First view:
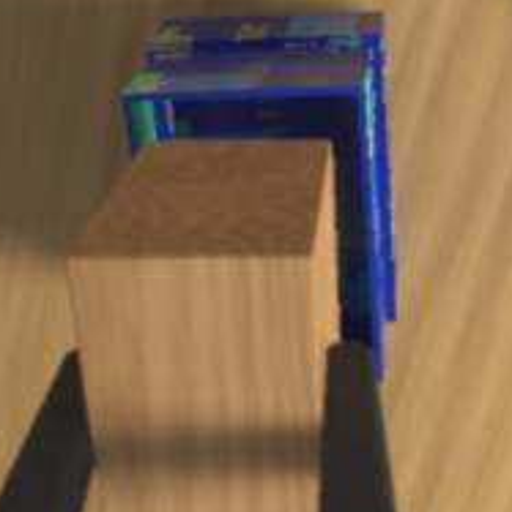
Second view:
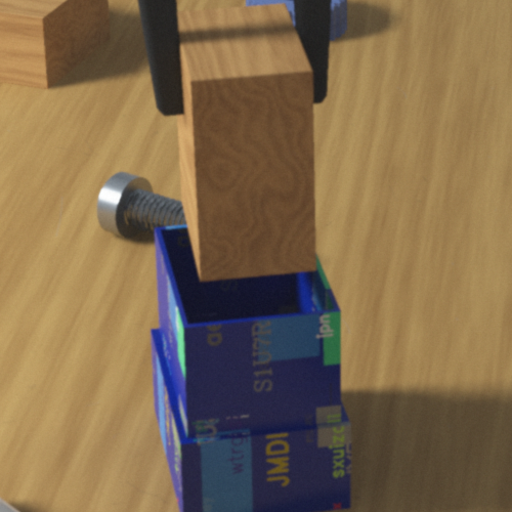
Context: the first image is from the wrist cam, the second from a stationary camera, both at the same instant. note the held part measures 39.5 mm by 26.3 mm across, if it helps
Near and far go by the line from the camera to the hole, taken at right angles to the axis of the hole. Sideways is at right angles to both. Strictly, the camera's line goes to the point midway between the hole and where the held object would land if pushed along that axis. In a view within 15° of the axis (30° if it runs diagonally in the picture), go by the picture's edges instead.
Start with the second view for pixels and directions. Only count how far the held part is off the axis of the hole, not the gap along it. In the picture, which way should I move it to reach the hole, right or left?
left

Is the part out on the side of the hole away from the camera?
Yes

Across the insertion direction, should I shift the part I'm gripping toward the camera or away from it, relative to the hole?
I should shift it toward the camera.

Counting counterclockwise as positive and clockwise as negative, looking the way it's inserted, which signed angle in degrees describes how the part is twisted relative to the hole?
-2°
